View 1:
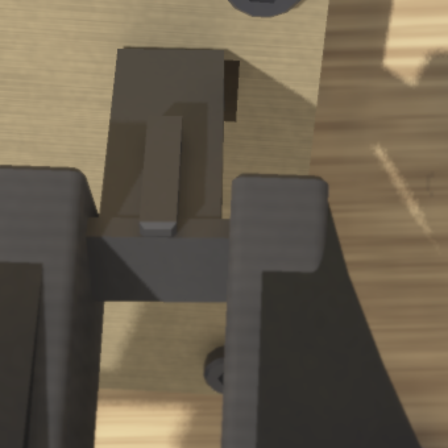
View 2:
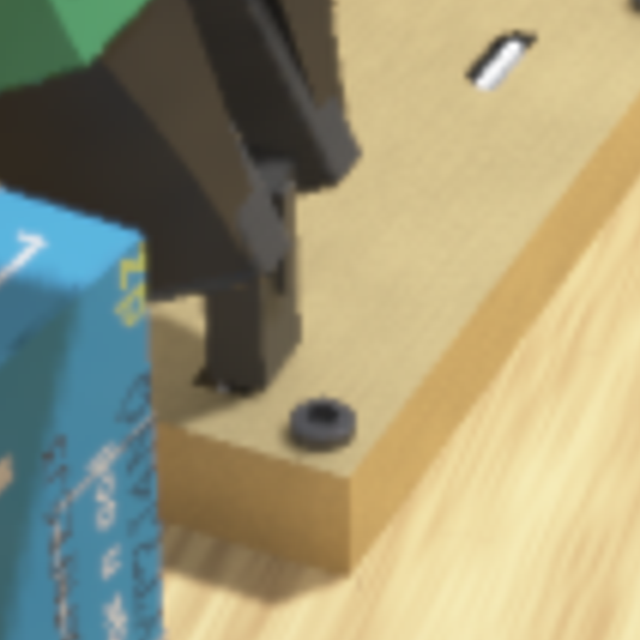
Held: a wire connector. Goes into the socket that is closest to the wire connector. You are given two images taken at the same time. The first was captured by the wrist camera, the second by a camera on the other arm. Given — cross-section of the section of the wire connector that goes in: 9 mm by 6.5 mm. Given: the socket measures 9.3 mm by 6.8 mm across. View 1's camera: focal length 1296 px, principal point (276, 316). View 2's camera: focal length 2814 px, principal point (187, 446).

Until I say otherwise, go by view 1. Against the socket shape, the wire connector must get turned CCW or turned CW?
CW
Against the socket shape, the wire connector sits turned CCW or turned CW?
CCW
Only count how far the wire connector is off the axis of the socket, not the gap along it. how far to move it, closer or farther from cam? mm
farther, 1 mm
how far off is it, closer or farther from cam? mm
closer, 1 mm
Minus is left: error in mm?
-1 mm
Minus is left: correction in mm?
1 mm
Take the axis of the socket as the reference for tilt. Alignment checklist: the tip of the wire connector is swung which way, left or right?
left
